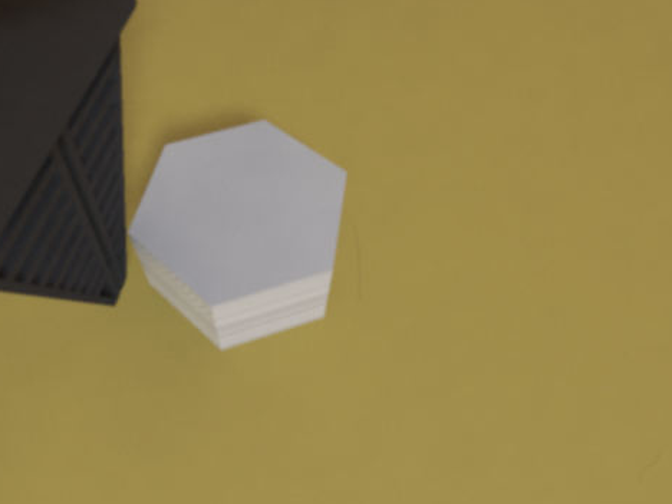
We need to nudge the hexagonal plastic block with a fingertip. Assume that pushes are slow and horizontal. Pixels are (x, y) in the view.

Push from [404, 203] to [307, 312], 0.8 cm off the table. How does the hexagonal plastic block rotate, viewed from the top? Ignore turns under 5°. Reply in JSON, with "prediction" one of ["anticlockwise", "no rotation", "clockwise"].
{"prediction": "clockwise"}
